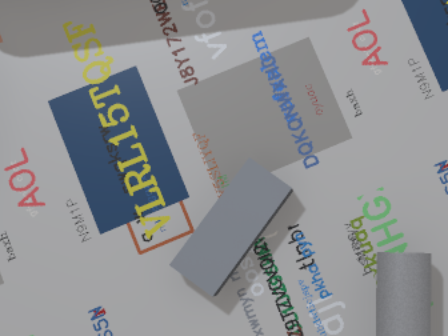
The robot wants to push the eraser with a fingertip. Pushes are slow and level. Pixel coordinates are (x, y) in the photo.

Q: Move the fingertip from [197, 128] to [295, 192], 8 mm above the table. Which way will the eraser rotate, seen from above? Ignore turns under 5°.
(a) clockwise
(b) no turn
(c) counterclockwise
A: a
